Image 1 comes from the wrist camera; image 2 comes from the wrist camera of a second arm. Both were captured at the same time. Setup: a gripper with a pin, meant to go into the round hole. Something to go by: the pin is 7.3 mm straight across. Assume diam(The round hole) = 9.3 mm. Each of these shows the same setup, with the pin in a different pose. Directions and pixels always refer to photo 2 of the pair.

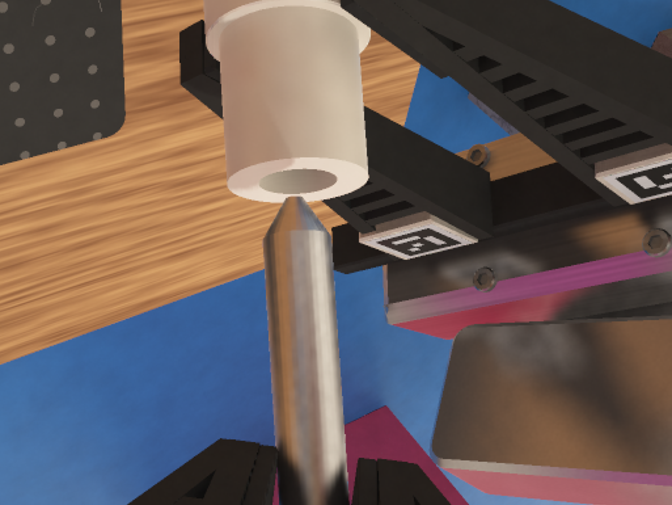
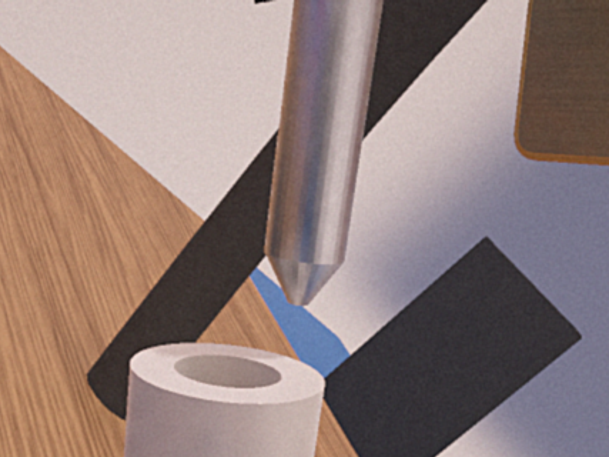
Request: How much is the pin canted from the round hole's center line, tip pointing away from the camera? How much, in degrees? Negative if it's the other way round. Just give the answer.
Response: 0
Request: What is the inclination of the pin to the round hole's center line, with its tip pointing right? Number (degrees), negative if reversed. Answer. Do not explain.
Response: 0

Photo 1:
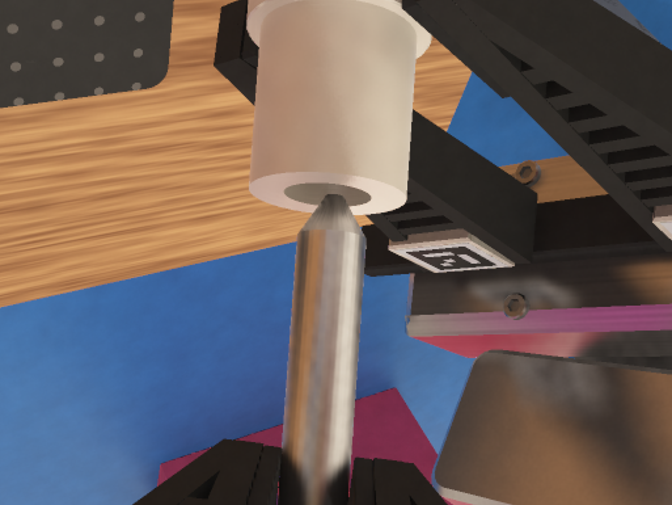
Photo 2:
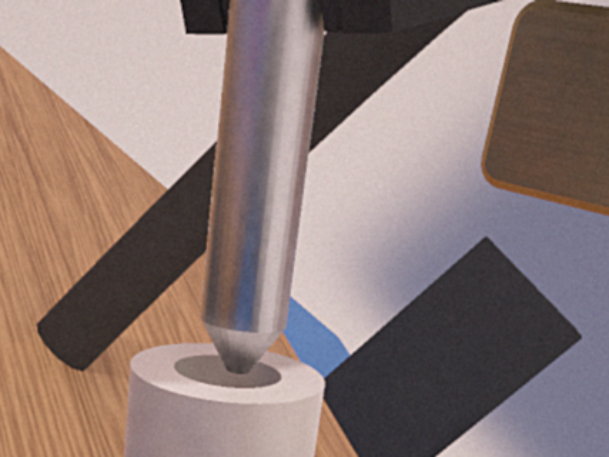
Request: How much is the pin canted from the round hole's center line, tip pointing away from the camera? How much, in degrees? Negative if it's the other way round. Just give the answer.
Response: 0
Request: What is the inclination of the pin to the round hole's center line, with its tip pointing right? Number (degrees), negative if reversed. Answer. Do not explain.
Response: 0

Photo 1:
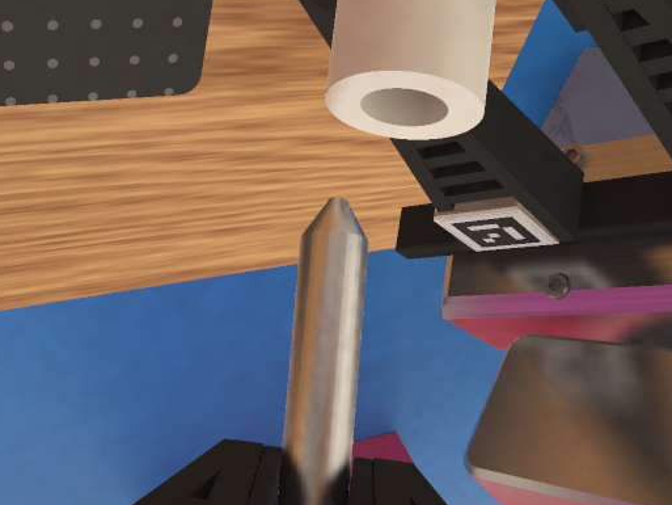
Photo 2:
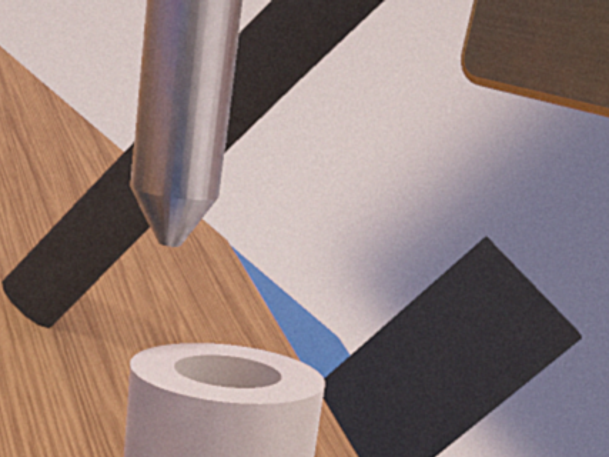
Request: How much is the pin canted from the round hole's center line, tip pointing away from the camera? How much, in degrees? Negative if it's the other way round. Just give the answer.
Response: 2
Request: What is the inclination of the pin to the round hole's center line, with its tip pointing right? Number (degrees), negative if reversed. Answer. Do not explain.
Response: -1

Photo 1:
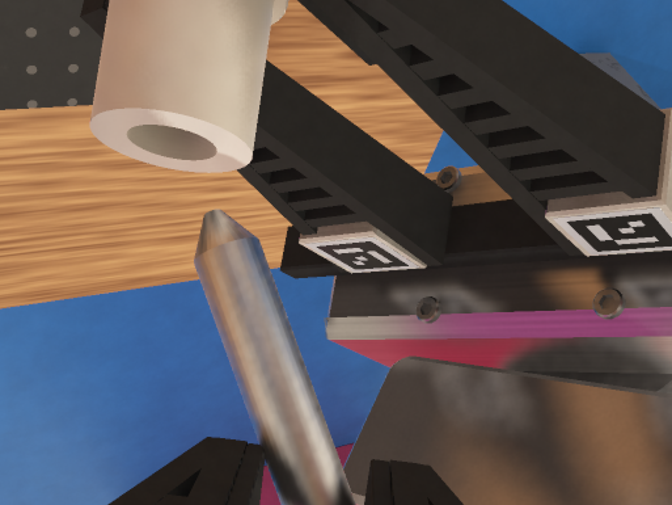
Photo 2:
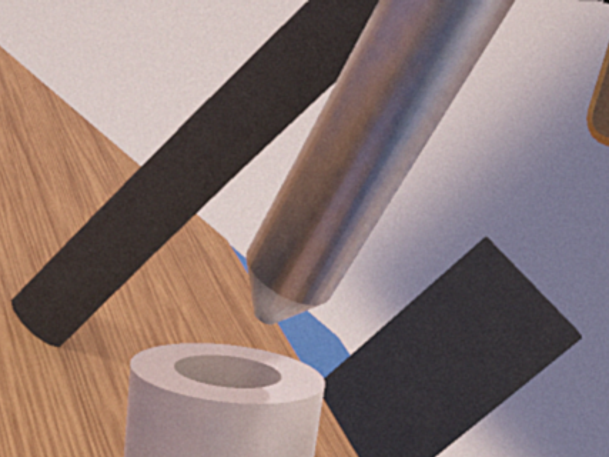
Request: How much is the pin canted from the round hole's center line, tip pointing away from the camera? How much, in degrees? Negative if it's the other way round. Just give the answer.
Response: 20
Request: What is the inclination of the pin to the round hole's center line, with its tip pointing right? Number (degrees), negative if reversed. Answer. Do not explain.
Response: -19

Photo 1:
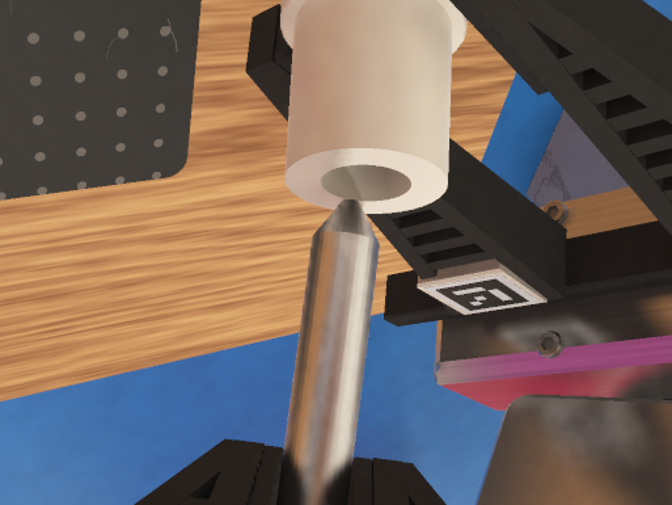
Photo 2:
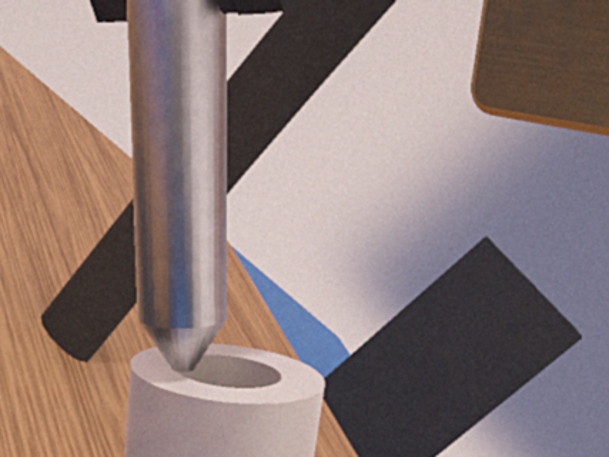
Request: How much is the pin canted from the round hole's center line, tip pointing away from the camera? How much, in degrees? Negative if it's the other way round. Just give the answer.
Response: 0
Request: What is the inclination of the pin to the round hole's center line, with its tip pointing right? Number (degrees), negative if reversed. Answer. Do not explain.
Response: 6

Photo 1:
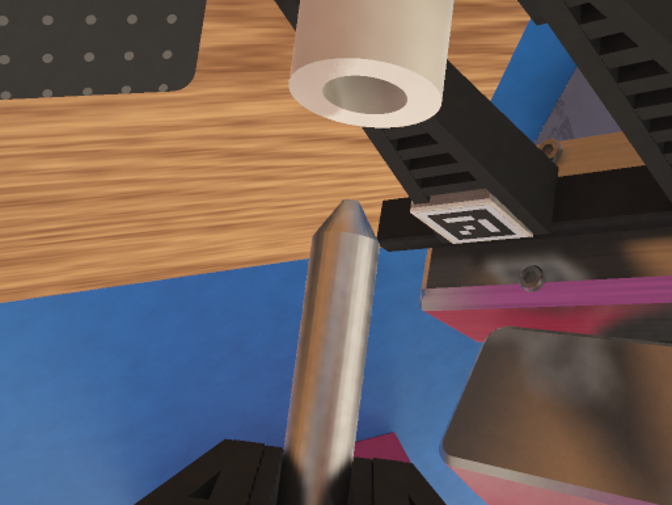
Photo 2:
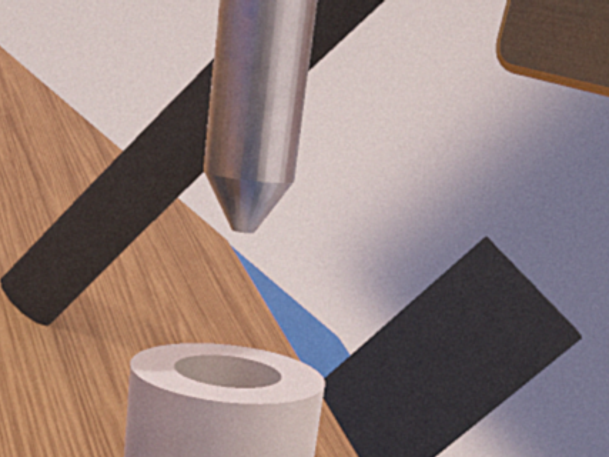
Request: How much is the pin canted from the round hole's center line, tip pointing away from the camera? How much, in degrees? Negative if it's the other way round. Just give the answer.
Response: 0
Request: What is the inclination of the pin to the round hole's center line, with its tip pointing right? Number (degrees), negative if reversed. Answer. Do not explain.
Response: 0
